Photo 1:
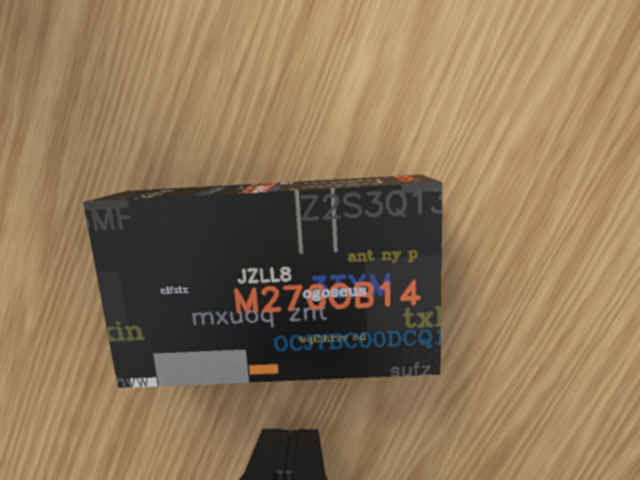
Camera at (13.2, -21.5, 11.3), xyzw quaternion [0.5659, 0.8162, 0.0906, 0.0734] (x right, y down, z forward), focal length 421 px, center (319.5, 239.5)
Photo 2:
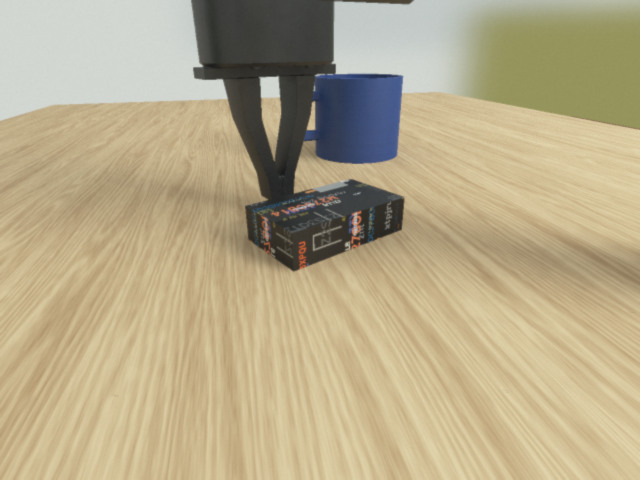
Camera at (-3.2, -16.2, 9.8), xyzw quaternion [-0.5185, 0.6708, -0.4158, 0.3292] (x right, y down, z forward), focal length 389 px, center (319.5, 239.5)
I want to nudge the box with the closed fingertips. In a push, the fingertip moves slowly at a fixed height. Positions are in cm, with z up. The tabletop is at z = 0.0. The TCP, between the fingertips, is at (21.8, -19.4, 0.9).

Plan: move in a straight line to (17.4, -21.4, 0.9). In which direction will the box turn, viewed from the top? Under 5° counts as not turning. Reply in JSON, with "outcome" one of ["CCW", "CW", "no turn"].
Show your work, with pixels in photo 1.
The push goes from (290, 453) to (273, 294).
In photo 1, it goes mostly up.
The center of mass is at (274, 277).
The push's line passes through the center of mass.
Pushing up, through the center of mass, slides it with almost no turn.
Answer: {"outcome": "no turn"}
